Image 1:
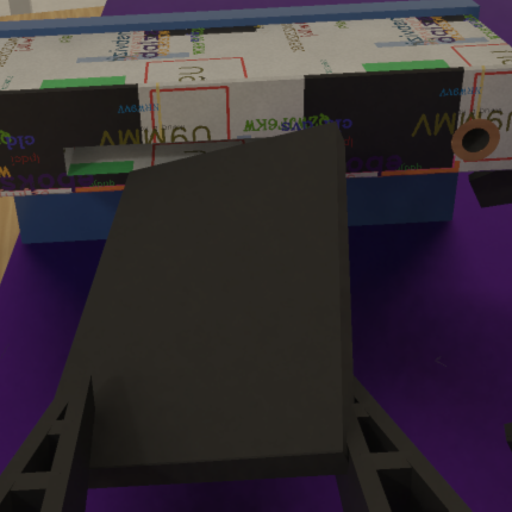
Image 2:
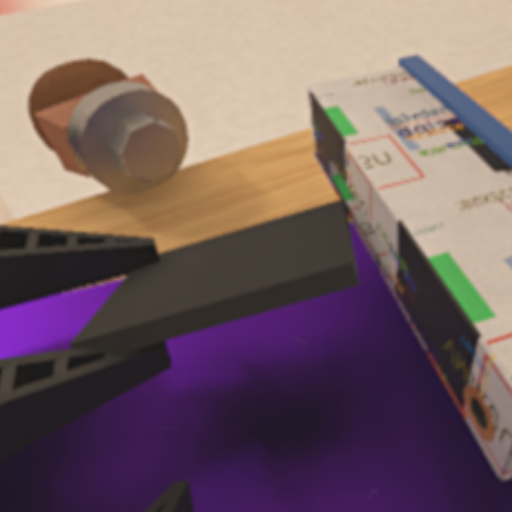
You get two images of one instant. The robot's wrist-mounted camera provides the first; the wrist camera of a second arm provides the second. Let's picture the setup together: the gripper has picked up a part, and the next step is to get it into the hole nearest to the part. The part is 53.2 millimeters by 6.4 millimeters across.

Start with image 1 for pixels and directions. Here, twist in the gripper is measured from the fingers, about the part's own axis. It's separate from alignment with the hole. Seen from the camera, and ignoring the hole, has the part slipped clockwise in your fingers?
No
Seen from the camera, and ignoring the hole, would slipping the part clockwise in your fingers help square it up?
Yes
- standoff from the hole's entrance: 0.7 cm
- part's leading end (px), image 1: (232, 156)
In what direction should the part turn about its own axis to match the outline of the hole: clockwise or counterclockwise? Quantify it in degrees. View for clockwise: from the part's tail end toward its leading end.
clockwise, 21°
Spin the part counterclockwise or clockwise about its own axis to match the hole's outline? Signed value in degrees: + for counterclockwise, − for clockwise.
-21
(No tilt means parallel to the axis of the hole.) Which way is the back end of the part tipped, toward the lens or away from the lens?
Away from the lens
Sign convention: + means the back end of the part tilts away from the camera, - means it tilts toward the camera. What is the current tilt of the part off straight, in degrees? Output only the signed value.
+11
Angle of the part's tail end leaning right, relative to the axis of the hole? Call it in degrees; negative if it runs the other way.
-11
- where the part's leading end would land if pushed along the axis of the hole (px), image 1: (230, 142)
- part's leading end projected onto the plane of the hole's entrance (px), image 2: (372, 228)
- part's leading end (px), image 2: (350, 234)
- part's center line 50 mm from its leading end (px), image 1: (202, 342)
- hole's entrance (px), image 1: (174, 156)
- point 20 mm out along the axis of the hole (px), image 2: (295, 225)
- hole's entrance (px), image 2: (356, 210)
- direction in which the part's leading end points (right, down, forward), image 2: [0.96, -0.28, -0.05]
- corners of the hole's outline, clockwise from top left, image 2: (329, 156), (390, 255), (390, 276), (330, 175)
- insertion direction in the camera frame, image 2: [0.94, -0.27, 0.22]
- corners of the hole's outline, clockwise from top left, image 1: (63, 147), (284, 136), (284, 164), (67, 175)
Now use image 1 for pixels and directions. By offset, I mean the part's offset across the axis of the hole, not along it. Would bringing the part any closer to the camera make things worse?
Yes
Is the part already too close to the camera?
Yes
